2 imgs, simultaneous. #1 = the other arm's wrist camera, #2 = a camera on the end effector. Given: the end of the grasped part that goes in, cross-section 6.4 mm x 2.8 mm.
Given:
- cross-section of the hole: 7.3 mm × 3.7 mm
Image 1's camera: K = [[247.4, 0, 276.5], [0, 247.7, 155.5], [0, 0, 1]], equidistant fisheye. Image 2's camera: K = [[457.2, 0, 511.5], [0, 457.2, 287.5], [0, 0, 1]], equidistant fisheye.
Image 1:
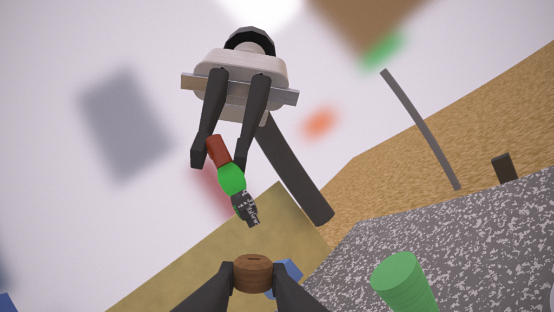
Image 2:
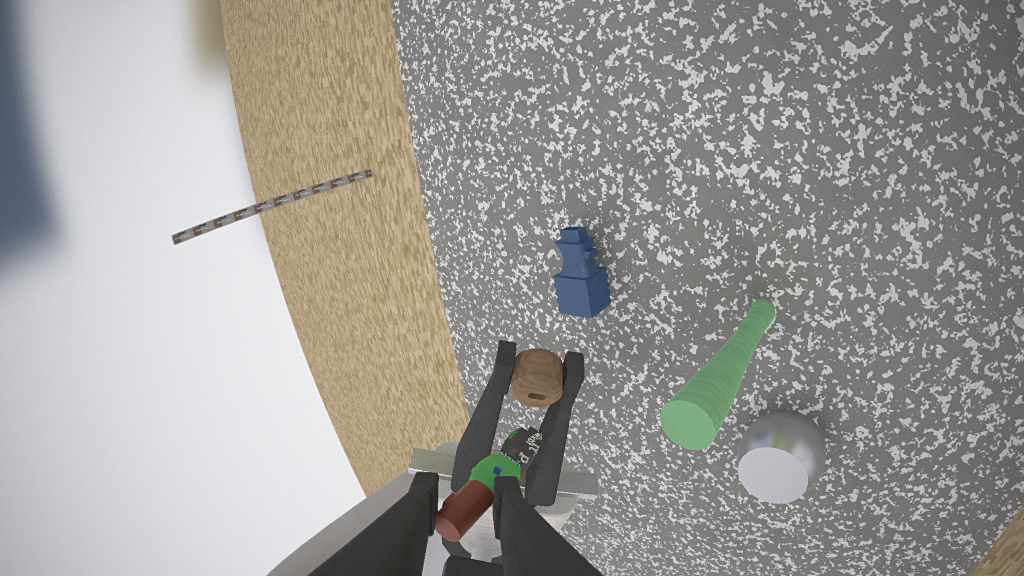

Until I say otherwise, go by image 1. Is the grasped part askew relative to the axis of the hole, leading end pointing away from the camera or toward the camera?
toward
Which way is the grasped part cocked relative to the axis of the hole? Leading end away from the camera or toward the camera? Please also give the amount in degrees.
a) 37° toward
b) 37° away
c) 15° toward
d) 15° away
c
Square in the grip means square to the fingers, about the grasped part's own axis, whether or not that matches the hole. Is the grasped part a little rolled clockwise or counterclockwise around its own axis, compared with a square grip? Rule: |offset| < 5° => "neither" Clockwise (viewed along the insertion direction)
clockwise
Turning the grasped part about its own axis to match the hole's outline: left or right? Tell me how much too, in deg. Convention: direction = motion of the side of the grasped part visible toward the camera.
right, 3°
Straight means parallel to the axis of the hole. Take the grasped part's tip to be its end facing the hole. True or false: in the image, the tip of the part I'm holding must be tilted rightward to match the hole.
False
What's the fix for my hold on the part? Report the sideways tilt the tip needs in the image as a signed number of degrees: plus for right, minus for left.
-29°
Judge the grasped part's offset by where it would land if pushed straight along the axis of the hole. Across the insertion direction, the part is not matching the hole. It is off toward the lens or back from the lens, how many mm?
Back from the lens, 1.9 mm.
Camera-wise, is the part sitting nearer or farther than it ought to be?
farther
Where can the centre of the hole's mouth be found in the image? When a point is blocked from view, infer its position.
[254, 258]
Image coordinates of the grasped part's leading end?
[254, 225]
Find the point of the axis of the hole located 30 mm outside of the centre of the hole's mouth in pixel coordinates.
[255, 203]
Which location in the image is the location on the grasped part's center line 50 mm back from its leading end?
[215, 145]
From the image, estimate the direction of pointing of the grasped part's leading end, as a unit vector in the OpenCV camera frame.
[0.47, 0.85, -0.25]
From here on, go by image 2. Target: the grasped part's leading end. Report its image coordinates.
[535, 432]
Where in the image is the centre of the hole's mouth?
[537, 396]
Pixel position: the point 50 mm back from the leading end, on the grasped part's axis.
[454, 519]
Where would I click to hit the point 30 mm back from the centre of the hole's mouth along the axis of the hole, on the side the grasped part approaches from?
[532, 463]
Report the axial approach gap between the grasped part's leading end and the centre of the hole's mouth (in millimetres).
17.9 mm
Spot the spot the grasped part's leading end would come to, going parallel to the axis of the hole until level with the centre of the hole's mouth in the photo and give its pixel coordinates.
[538, 393]
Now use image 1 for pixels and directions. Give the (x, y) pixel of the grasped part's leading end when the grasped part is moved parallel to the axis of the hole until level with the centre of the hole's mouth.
[254, 257]
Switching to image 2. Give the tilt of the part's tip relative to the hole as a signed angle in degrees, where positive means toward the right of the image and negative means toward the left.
+26°
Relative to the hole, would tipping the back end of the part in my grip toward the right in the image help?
Yes
